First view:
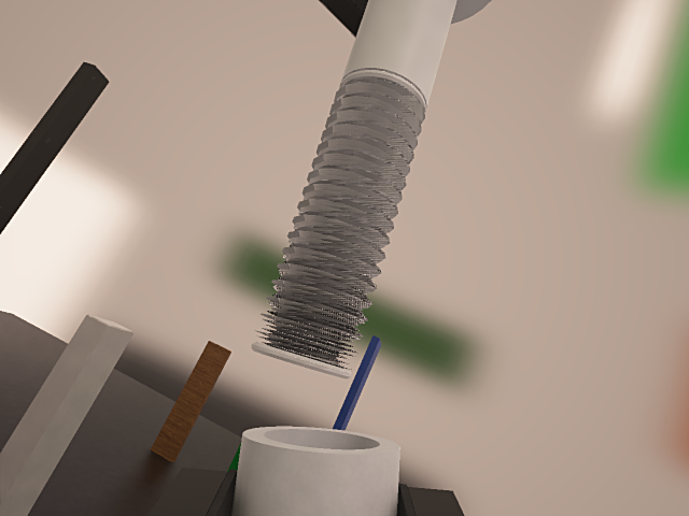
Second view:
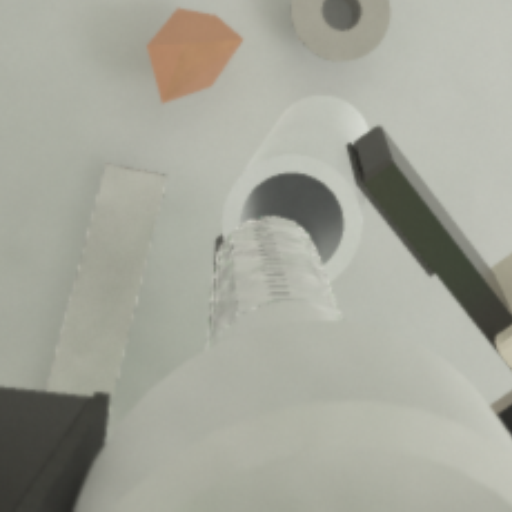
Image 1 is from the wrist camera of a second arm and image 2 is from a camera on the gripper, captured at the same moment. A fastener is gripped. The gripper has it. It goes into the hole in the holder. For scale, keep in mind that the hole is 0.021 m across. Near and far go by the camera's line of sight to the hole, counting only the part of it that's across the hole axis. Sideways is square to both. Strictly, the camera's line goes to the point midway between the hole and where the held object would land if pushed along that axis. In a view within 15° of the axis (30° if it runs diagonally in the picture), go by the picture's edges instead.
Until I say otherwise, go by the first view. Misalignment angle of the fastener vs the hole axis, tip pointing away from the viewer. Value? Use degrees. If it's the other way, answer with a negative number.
1

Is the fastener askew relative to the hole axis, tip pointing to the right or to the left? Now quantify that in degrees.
left, 11°

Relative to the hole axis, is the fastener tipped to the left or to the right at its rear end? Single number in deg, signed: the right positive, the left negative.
11

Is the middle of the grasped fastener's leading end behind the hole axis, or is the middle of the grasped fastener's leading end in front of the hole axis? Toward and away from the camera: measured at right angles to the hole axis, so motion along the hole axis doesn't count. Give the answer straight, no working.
in front
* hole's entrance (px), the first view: (321, 438)
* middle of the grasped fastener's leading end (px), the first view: (300, 364)
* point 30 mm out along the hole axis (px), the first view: (336, 276)
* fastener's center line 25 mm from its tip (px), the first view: (338, 239)
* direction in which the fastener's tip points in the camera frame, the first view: [-0.28, 0.93, -0.24]
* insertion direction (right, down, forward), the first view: [-0.09, 0.96, -0.25]
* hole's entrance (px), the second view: (291, 224)
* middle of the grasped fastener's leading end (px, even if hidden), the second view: (266, 267)
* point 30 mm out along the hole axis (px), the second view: (271, 278)
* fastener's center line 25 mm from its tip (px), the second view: (272, 306)
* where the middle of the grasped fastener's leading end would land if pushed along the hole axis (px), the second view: (275, 246)
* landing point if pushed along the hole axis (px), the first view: (292, 437)

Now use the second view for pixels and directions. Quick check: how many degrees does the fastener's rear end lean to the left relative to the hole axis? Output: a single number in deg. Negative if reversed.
-7

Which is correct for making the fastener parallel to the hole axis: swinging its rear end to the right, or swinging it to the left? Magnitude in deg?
left, 7°
